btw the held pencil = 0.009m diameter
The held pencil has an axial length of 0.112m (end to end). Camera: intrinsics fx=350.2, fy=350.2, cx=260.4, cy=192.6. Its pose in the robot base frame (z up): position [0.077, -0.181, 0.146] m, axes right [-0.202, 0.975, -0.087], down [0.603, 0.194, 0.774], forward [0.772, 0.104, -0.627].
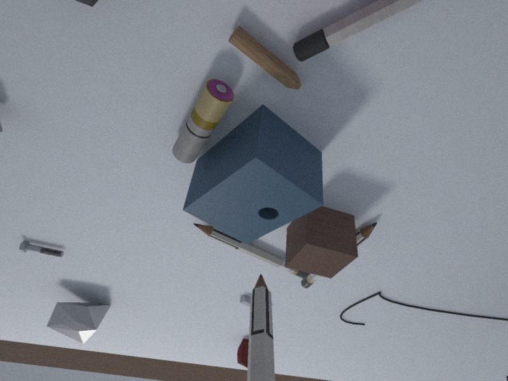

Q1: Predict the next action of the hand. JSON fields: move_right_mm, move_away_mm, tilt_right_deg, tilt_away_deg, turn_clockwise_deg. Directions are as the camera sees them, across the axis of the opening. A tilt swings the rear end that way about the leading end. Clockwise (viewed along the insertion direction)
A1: {"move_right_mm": 0.9, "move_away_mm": 1.4, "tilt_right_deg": -3, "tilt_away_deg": 30, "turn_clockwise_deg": 0}
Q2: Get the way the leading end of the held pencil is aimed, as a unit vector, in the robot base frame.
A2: [0.51, 0.03, -0.86]
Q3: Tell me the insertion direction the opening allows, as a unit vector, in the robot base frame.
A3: [0.00, 0.00, -1.00]
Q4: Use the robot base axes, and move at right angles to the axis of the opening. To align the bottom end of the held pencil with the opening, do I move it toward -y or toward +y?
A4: +y
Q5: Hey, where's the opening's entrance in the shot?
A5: (268, 213)
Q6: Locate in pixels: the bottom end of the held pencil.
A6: (260, 275)
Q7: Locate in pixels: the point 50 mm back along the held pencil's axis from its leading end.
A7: (260, 363)
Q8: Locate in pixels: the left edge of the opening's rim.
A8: (258, 212)
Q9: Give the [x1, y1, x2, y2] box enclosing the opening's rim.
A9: [258, 207, 278, 219]
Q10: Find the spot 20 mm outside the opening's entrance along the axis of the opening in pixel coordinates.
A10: (265, 246)
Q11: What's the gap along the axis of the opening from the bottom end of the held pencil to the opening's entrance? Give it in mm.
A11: 36 mm
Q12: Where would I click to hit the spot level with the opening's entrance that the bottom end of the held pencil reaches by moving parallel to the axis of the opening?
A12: (266, 212)
